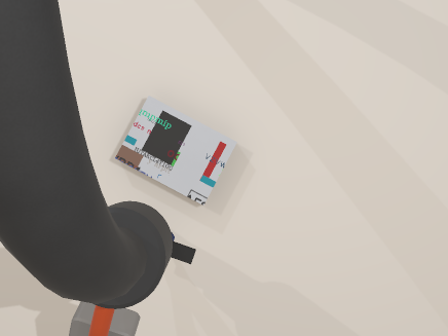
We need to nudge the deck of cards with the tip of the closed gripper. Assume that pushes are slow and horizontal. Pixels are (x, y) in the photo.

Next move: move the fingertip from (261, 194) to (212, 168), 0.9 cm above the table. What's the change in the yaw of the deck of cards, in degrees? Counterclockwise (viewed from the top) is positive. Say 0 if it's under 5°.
0
